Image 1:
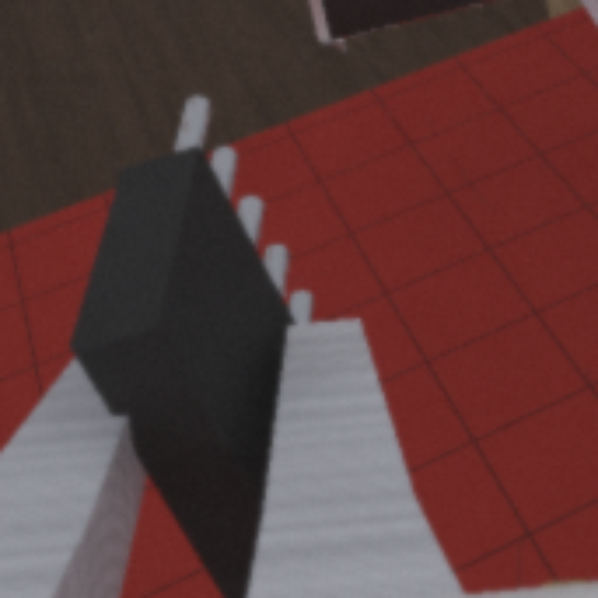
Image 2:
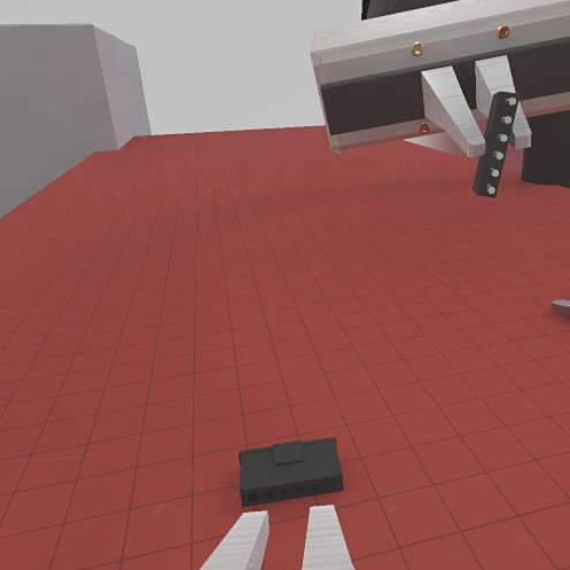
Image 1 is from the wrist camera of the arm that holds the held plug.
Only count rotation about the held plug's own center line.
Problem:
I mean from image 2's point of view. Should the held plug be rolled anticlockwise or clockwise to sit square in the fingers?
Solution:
Anticlockwise

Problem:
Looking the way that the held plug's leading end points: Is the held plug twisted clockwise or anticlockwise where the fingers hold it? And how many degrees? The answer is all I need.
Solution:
Anticlockwise, 18.5 deg

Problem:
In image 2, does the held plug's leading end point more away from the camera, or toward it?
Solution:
Toward

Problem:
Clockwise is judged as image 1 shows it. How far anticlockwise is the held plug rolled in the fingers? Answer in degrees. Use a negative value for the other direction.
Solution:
+18.5

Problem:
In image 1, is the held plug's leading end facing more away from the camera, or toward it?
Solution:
Away

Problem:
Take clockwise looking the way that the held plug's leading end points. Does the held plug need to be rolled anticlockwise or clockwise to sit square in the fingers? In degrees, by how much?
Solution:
Clockwise, 18.5 deg
